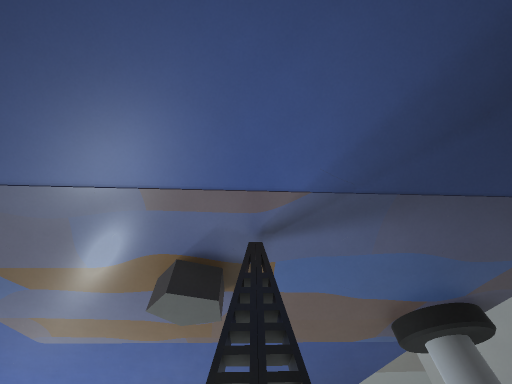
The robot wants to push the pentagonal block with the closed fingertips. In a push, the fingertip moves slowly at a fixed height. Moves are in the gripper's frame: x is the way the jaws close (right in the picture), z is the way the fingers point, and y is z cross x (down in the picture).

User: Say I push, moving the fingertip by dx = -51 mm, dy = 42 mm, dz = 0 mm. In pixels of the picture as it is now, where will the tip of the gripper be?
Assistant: (188, 279)

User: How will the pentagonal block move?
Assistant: It slides, and turns counterclockwise by about 20° (seen from above).

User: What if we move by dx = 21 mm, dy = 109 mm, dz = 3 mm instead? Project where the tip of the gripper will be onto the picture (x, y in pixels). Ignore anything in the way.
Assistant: (275, 311)
